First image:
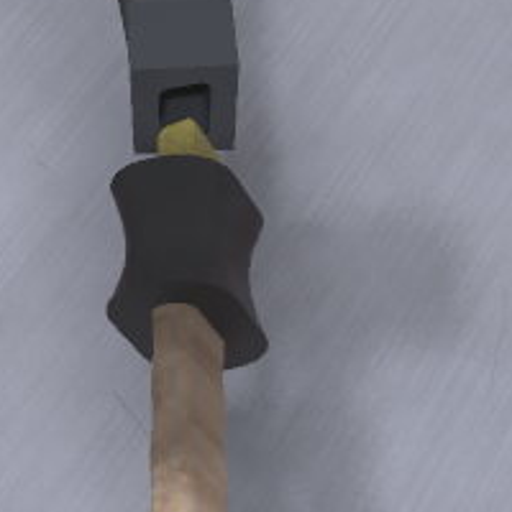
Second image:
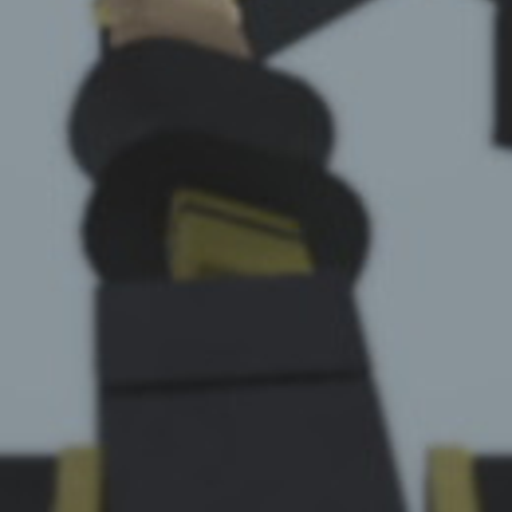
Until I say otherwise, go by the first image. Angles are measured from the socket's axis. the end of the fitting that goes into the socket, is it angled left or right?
right
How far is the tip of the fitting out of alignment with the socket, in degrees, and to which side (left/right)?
4.1 degrees, right
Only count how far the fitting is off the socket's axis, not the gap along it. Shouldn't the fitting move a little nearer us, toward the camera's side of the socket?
No
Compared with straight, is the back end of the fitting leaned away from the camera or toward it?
Away from the camera
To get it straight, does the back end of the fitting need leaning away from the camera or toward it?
Toward the camera
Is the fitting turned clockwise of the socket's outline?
No.
